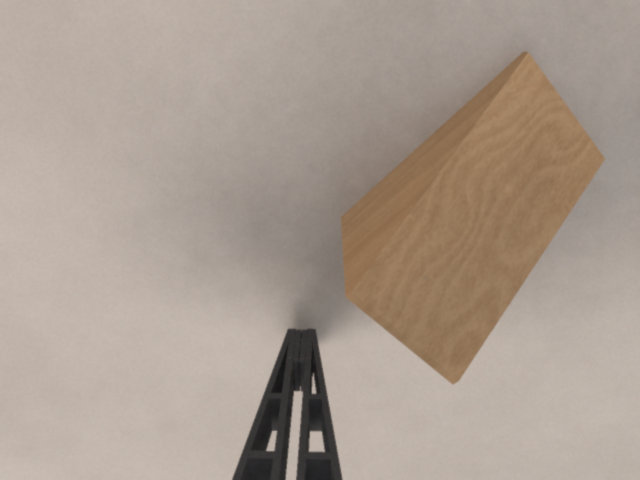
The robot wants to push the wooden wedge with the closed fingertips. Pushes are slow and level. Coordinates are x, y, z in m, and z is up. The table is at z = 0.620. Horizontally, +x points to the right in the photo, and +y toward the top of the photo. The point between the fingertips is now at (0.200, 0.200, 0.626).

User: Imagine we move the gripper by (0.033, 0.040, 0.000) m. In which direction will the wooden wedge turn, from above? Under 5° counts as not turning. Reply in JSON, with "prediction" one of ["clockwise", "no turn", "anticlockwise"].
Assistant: {"prediction": "no turn"}
